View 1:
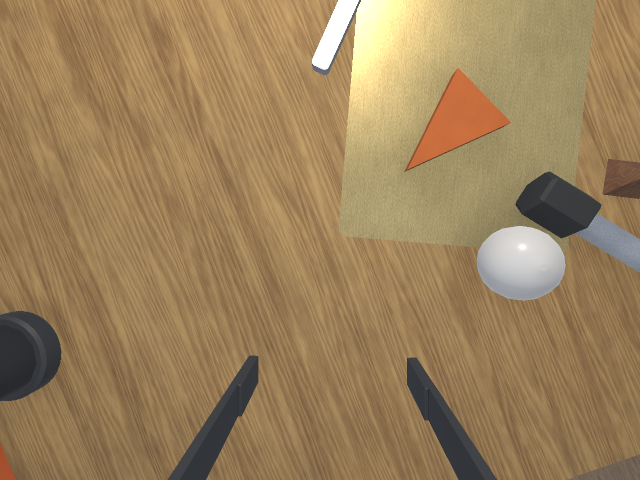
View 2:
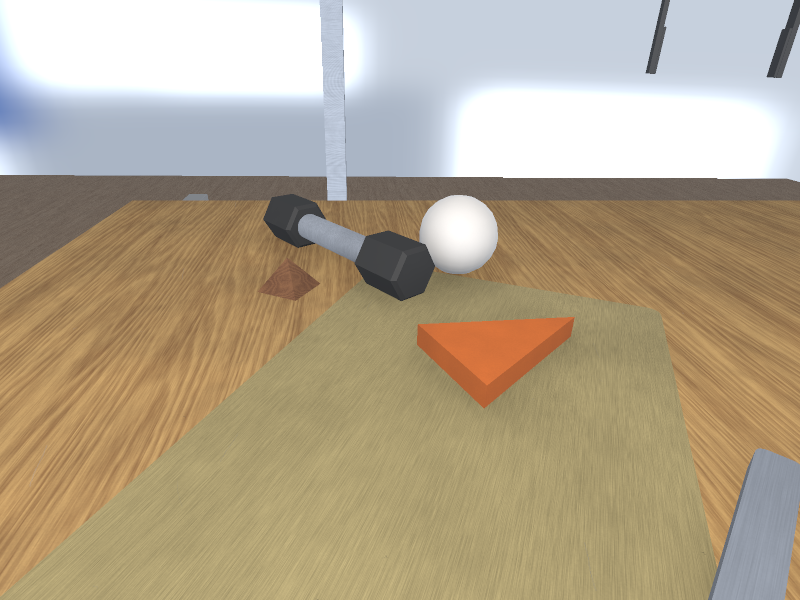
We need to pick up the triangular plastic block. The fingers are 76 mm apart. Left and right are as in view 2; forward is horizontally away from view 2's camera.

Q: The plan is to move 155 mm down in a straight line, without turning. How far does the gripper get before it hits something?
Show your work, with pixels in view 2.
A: Path of the gripper's tip: (710, 75) to (655, 271)
Height above the table: 161 mm to 6 mm
Nothing is in the way.
Answer: All the way
